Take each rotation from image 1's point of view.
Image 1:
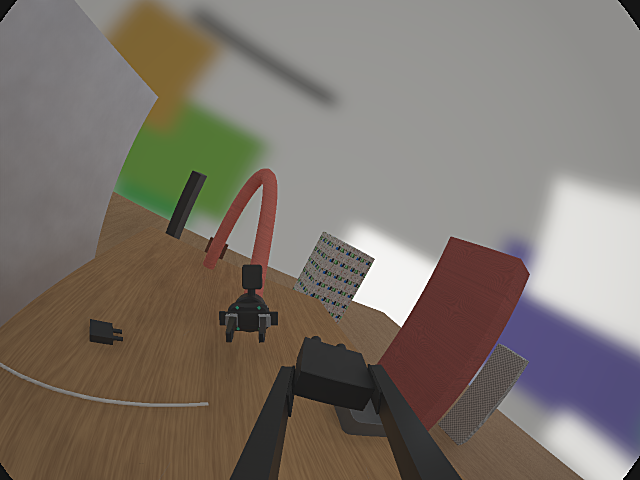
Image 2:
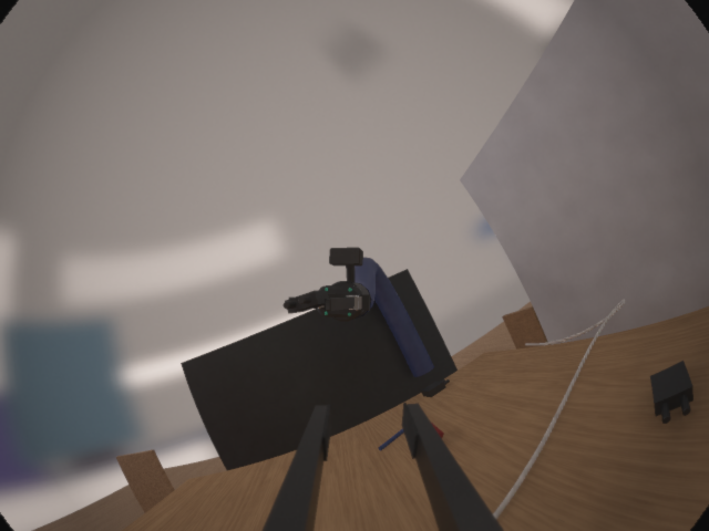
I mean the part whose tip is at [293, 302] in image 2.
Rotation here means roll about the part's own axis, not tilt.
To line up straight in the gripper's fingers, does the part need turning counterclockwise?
Yes
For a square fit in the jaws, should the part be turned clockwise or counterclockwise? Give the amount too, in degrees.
19° counterclockwise
